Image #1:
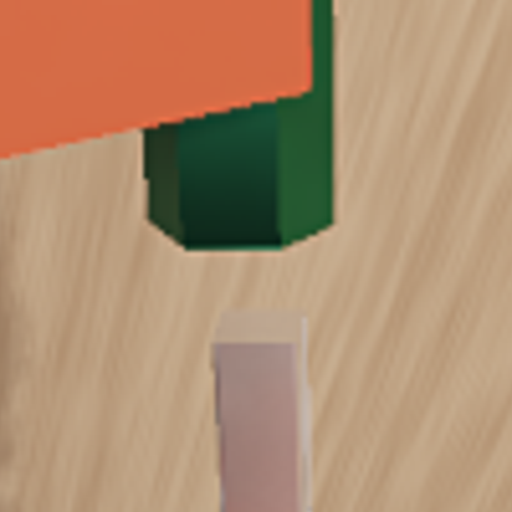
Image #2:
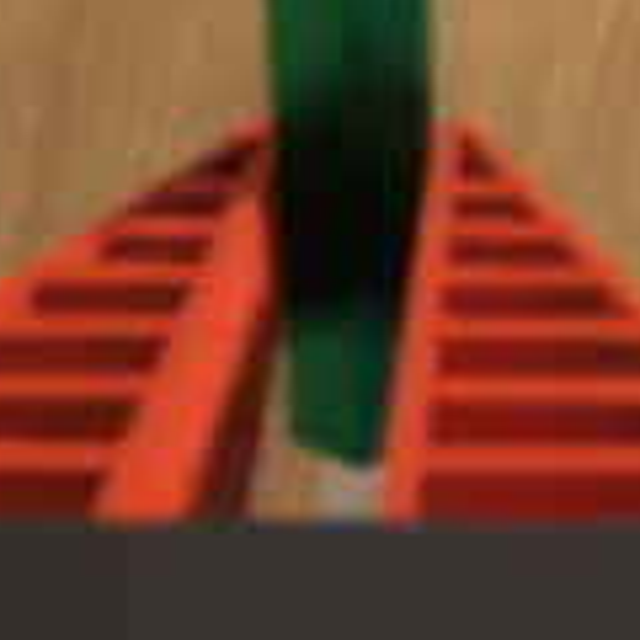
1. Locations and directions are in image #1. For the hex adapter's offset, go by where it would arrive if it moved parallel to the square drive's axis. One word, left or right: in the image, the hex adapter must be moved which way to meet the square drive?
right
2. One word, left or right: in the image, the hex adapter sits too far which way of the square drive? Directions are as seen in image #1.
left
